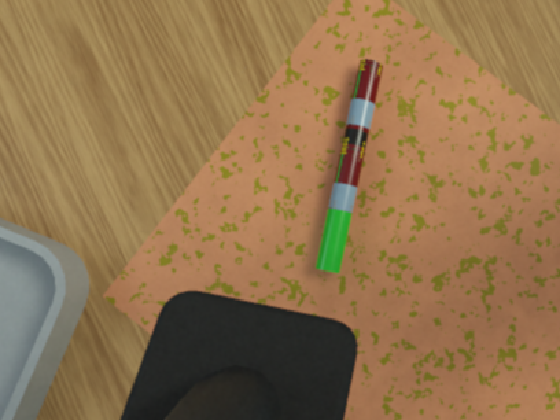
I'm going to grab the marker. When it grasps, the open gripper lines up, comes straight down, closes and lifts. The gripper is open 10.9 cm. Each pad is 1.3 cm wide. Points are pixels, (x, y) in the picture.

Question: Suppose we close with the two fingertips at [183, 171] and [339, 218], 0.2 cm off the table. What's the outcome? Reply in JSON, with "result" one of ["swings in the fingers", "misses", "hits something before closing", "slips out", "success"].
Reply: {"result": "hits something before closing"}
